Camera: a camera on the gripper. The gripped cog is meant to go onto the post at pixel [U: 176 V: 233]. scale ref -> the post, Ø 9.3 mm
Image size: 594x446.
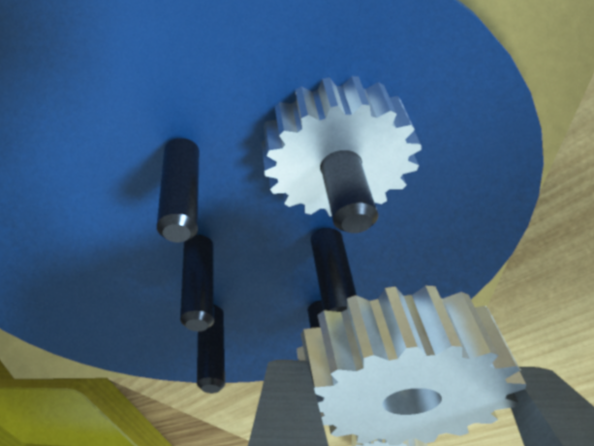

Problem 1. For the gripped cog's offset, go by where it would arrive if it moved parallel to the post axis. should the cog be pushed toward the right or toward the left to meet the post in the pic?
toward the left

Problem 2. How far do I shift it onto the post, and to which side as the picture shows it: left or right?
41 mm to the left

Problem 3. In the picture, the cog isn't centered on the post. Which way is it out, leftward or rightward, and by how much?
Rightward, 41 mm

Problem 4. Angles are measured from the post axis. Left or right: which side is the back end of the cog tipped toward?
Right

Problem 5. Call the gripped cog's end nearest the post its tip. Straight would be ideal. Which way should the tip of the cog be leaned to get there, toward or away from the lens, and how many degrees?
Toward the lens, 2.3°

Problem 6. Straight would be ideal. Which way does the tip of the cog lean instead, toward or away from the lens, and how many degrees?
Away from the lens, 2.3°

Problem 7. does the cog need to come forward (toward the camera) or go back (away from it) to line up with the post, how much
forward, 11 mm

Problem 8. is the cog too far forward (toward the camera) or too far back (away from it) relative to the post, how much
too far back, 11 mm

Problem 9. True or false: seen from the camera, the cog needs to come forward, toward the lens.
True
